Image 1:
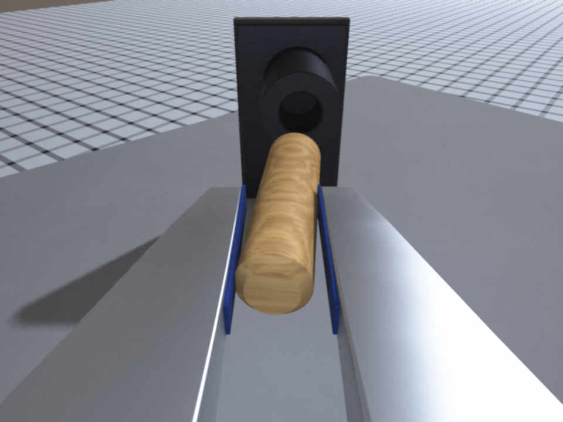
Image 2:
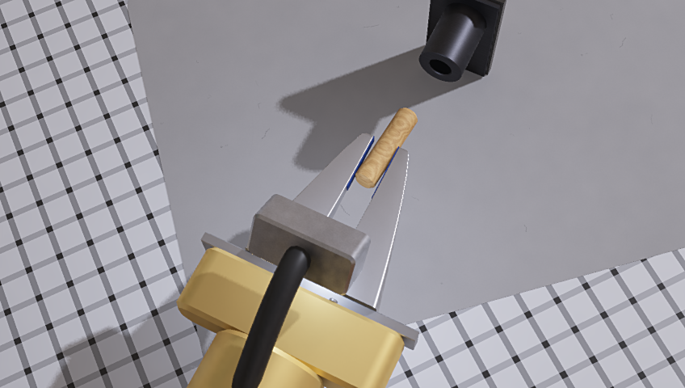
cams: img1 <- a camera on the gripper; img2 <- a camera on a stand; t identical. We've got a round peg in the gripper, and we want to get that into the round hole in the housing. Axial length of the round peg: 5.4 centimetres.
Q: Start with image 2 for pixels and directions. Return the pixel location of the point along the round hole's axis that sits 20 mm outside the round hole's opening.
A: [426, 93]

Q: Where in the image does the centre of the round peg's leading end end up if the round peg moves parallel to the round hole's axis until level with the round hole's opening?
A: [435, 63]

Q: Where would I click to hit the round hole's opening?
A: [439, 67]

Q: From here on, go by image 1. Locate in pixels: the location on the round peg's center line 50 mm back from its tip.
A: [274, 278]

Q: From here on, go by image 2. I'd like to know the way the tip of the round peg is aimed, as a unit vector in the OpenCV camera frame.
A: [0.53, -0.79, 0.32]

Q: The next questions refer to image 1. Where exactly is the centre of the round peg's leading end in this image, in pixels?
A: [295, 153]

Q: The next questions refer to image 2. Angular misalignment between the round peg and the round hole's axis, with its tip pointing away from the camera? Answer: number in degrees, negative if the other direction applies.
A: -1.6

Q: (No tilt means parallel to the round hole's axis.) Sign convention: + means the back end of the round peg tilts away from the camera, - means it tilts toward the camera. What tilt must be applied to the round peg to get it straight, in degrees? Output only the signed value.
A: -1.6

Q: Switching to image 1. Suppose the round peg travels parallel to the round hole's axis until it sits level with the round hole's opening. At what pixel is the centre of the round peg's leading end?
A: [292, 106]

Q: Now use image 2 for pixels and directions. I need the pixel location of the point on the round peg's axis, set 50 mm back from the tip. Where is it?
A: [366, 178]

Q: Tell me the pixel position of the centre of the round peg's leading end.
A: [409, 113]

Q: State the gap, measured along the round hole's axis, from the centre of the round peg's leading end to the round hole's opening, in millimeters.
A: 38.4 mm

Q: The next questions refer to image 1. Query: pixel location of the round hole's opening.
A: [300, 114]

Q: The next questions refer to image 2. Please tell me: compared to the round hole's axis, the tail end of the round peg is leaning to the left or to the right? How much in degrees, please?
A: left, 5.4°

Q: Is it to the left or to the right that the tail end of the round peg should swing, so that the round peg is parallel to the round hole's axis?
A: right

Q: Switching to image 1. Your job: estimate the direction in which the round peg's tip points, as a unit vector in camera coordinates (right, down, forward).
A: [0.10, -0.54, 0.84]

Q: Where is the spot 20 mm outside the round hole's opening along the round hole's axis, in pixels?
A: [303, 136]

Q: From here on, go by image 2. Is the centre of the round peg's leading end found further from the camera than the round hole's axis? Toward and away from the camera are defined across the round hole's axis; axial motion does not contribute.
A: no

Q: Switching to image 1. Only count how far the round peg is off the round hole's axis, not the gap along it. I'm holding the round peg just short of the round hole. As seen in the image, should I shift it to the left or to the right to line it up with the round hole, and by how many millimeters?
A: To the right, 2.6 mm

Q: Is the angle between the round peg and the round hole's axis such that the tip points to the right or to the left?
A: right

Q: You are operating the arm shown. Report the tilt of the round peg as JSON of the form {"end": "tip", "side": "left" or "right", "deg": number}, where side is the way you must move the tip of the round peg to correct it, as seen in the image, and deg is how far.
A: {"end": "tip", "side": "left", "deg": 5.6}
